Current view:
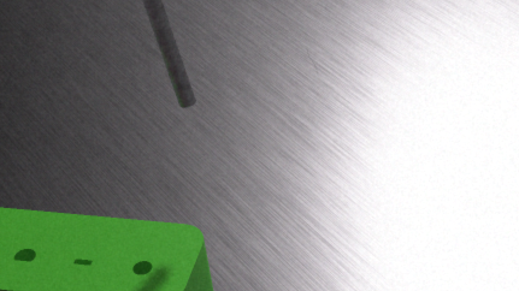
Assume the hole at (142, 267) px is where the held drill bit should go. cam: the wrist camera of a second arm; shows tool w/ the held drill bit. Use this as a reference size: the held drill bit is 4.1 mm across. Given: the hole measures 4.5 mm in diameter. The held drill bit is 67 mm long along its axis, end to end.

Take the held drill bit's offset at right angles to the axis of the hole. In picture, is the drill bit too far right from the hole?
Yes
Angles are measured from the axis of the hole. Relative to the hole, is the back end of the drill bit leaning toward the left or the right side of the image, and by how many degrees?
Toward the left side, 8 degrees
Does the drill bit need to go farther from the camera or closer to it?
Closer to the camera, by 24.0 mm.
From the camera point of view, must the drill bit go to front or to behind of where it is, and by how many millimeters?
To front, 24.0 mm
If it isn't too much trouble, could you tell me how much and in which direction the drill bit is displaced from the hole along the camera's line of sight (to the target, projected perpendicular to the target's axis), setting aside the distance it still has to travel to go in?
24.0 mm away from the camera
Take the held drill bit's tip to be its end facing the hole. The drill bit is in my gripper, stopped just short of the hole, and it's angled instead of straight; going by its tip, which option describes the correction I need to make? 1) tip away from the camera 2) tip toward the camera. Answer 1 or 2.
1
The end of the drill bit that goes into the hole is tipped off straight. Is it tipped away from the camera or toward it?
toward
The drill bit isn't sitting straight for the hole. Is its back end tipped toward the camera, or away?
Away
